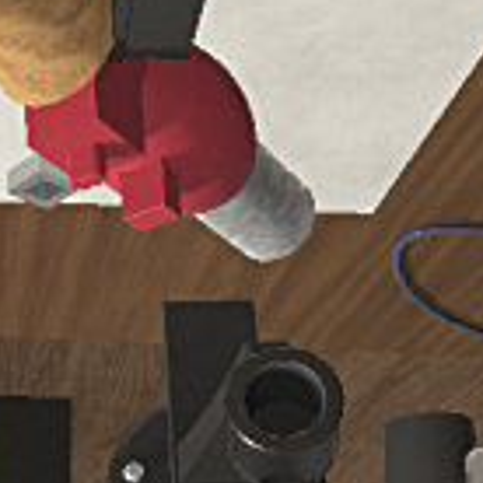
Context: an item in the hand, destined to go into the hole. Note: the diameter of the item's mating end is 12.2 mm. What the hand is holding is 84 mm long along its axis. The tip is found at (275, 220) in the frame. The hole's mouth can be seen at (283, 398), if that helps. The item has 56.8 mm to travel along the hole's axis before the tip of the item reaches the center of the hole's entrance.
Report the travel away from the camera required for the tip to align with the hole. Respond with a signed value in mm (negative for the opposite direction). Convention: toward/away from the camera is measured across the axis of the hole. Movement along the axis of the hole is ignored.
-4.0
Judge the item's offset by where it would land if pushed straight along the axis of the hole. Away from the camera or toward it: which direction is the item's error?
Away from the camera.
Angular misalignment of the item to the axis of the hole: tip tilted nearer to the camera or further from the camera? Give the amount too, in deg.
further, 7°
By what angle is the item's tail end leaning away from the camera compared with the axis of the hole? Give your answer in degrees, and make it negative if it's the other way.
-7
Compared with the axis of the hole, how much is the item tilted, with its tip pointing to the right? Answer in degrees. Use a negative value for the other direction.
+24
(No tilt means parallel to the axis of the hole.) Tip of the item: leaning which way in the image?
Right
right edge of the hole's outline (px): (323, 399)
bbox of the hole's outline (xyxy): [245, 363, 323, 434]
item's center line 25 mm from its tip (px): (190, 149)
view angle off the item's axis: 33°
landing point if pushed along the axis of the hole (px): (273, 378)
